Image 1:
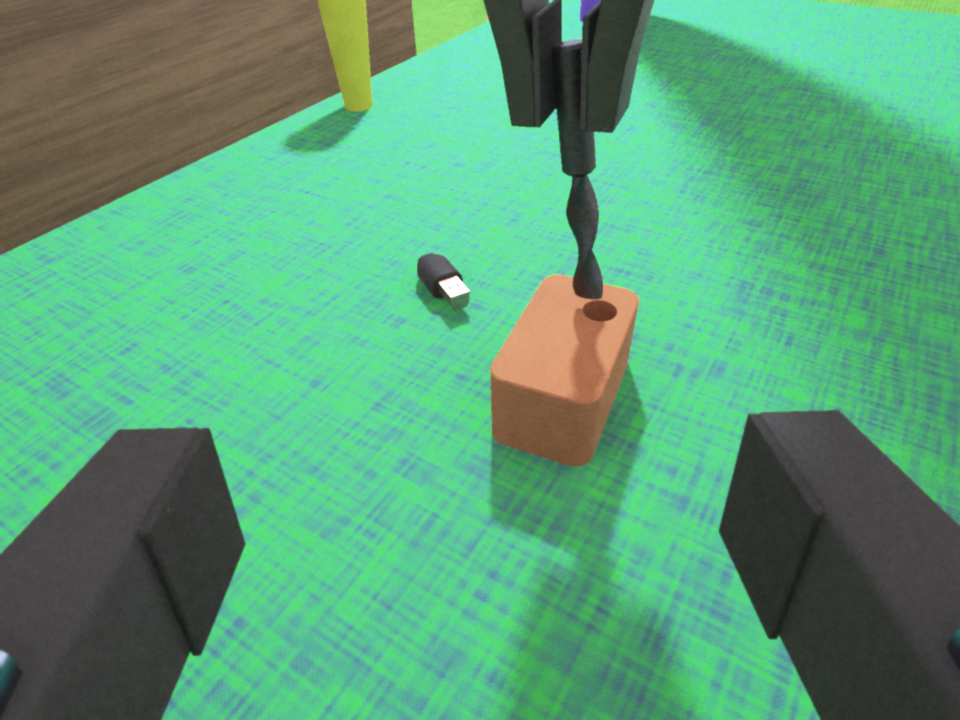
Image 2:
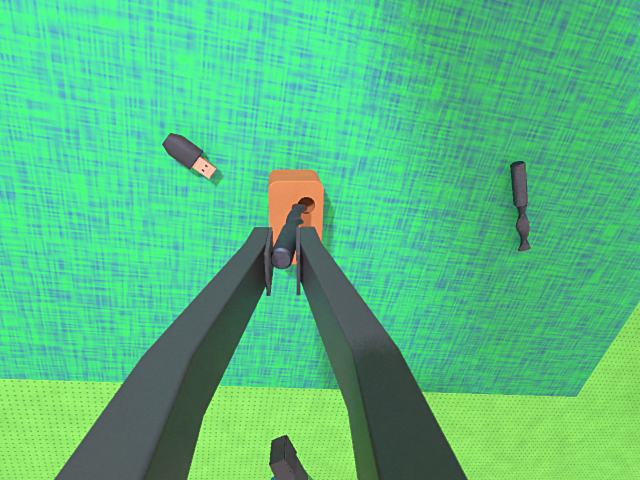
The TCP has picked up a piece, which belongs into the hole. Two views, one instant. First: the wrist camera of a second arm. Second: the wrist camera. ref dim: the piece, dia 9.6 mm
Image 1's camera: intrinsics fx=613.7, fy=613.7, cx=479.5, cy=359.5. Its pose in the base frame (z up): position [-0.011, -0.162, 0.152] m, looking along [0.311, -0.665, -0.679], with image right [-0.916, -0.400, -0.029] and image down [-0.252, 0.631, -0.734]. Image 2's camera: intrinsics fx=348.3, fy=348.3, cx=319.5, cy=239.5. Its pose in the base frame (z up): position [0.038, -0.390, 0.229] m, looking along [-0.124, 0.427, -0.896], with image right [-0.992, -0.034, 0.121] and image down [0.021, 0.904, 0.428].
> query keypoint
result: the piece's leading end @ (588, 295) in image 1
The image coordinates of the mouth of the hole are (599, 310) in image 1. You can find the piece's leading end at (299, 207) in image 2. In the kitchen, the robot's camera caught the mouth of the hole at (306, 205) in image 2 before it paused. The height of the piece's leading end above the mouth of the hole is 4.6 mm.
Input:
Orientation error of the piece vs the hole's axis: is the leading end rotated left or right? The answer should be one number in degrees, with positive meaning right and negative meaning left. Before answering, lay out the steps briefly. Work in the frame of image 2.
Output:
Leading end at (299, 207)
50 mm back along its center line: (288, 238)
If it were straight, that would be at (307, 244)
The difference has a component of 16.9 px left
At about 2.14 px/mm, that's 16.9 / 2.14 = 7.9 mm
Its back end leans asin(7.9 / 50) = 9° that way, so its leading end points right
=> 9

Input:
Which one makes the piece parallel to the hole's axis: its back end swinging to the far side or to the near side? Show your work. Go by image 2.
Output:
Leading end at (299, 207)
50 mm back along its center line: (288, 238)
If it were straight, that would be at (307, 244)
The difference has a component of 8.9 px to the near side
At about 1.93 px/mm, that's 8.9 / 1.93 = 4.6 mm
Its back end leans asin(4.6 / 50) = 5° that way, so its leading end points to the far side
=> Far side

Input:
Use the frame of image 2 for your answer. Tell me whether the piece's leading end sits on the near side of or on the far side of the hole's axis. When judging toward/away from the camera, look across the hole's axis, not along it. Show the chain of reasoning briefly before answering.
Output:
Image 2: leading end at (299, 207), hole at (306, 205)
Image 1: leading end at (588, 295), hole at (599, 310)
Let g be the gap along the axis, d the offset away from image 2's camera, and s the offset to the right in image 2
s ≈ -4.1 mm
In image 2 it looks 0.2 mm out along the axis: 0.35 g + 0.94 d + 0.03 s = 0.2
In image 1 it looks 4.5 mm out along the axis: 0.79 g - 0.61 d + 0.02 s = 4.5
Solving: g = 4.7 mm, d = -1.4 mm
=> Near side

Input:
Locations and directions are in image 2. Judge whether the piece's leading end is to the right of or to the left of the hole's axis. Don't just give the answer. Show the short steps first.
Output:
Leading end at (299, 207), hole at (306, 205)
Gap along the axis ≈ 4.6 mm
Pushed straight in, it lands at (299, 204)
Its miss has a component of 6.7 px left
Scale that way ≈ 1.64 px/mm
Offset = 6.7 / 1.64 = 4.1 mm
=> Left
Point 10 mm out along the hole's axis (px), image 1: (603, 285)
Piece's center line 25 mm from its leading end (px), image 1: (583, 222)
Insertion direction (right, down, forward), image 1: [0.03, 0.73, 0.68]
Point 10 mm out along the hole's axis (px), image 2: (307, 211)
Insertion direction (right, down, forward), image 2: [-0.12, -0.43, 0.90]
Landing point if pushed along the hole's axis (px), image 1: (587, 306)
